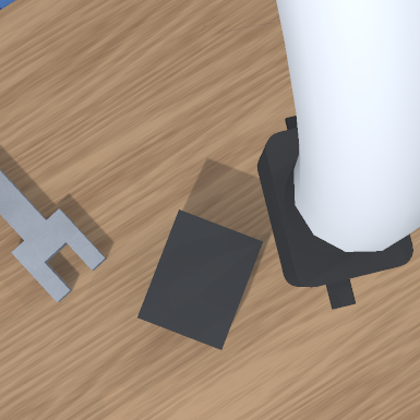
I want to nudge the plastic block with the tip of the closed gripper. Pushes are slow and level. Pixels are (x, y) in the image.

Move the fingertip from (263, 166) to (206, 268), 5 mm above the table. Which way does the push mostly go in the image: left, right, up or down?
down

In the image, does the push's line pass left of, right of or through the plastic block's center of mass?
Through it

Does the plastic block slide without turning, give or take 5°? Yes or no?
Yes
